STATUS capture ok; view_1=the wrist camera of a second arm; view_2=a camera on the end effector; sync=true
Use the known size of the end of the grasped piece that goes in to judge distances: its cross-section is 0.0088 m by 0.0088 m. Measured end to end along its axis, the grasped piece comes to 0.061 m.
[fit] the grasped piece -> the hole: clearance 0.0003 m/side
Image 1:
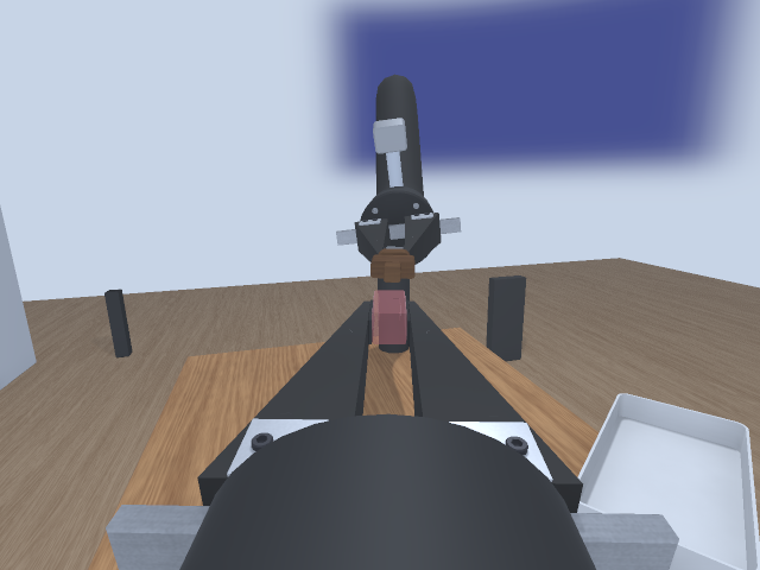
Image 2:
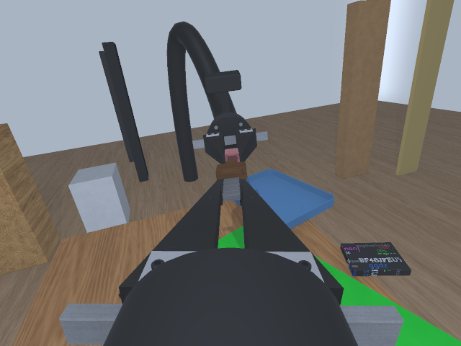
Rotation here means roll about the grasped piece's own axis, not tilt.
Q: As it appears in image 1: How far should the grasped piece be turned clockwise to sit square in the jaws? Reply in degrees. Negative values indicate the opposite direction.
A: -7
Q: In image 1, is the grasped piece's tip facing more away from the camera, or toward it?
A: toward
